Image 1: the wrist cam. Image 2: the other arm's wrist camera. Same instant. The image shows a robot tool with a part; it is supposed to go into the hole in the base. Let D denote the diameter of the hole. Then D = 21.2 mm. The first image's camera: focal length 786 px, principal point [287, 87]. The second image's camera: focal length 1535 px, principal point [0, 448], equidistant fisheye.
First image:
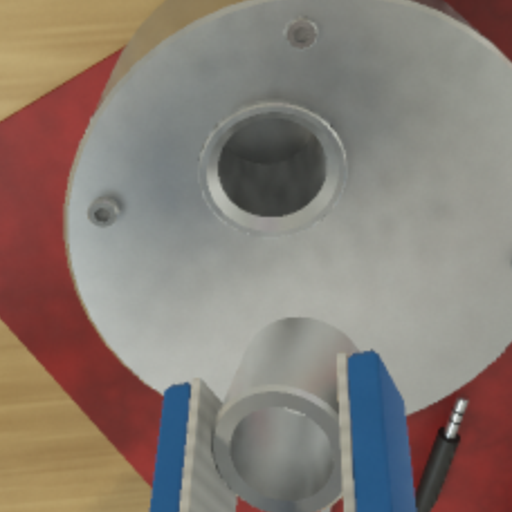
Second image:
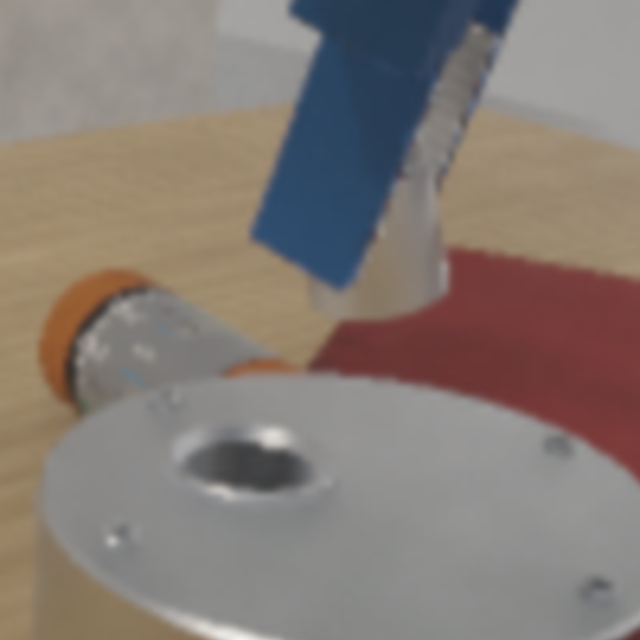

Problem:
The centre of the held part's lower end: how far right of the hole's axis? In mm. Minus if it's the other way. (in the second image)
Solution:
17
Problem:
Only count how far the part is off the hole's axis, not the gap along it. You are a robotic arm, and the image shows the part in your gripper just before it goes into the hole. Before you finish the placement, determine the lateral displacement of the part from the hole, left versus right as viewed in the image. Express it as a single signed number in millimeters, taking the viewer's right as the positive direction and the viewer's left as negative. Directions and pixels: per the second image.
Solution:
+17 mm
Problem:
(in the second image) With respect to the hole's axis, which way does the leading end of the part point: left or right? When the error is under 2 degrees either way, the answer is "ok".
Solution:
Right
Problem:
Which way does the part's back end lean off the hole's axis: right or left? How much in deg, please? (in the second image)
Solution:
15 degrees left
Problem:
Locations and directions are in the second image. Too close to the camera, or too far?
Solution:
Too close.
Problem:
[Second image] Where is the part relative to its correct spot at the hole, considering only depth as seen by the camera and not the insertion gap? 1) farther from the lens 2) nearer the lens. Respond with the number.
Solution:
2
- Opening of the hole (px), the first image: [273, 173]
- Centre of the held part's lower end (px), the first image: [304, 375]
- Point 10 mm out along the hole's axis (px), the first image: [276, 197]
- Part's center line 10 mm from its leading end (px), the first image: [293, 412]
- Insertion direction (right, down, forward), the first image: [-0.07, -0.33, 0.94]
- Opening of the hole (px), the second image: [250, 456]
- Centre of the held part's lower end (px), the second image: [379, 290]
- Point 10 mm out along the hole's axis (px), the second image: [256, 398]
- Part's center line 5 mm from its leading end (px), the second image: [374, 258]
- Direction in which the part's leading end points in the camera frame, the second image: [0.26, 0.87, 0.43]
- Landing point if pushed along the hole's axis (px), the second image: [354, 498]
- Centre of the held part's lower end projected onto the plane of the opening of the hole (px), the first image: [289, 263]
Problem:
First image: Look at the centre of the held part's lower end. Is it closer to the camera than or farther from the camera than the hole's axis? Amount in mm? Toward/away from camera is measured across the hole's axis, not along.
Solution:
20 mm farther
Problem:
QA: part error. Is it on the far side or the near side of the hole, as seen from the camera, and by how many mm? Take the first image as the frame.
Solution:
Far side, 20 mm
